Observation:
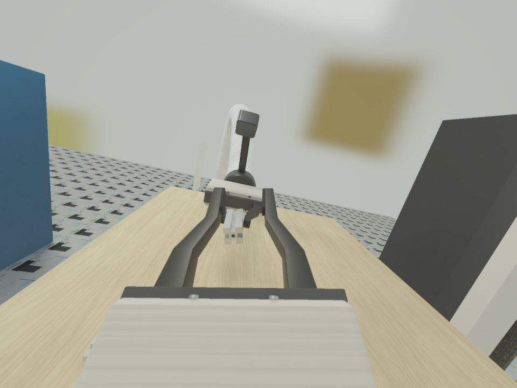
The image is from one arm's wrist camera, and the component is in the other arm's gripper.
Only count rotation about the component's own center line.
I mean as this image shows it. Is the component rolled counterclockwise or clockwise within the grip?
counterclockwise
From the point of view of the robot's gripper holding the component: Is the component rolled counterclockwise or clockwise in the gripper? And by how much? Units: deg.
15 degrees clockwise
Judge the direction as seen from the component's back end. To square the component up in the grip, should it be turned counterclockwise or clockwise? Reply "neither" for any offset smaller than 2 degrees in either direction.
counterclockwise
